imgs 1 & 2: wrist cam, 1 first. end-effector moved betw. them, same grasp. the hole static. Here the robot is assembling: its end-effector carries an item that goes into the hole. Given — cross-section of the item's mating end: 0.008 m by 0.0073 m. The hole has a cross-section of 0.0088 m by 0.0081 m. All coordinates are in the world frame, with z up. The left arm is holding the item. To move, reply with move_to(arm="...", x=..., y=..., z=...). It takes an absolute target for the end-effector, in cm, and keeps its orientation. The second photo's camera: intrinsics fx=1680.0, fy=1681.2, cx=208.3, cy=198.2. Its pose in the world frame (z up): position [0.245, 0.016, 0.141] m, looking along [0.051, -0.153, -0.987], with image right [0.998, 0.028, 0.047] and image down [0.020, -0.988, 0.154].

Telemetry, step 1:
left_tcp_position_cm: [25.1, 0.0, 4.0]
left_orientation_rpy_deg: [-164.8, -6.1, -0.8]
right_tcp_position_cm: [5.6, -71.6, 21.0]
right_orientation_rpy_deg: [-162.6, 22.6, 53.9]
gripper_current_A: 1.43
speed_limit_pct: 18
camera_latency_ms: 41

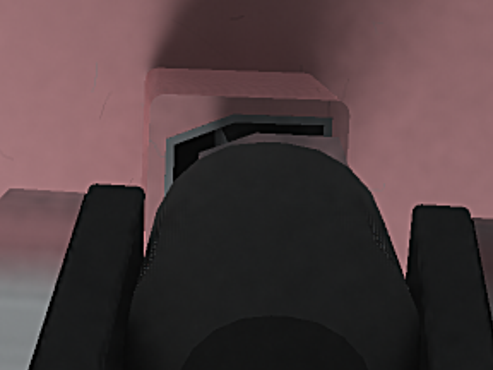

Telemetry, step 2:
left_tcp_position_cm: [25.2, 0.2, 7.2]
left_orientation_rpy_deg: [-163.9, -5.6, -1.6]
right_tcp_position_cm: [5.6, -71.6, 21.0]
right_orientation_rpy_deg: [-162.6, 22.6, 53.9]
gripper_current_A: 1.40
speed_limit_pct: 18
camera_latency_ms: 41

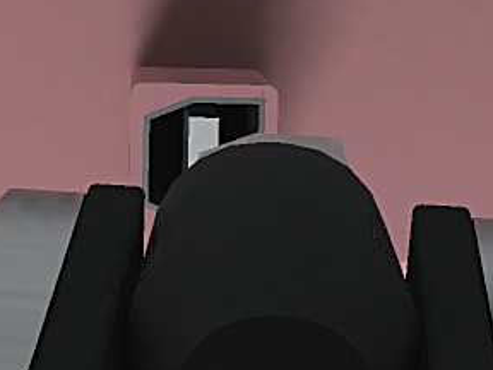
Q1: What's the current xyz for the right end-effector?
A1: [5.6, -71.6, 21.0]
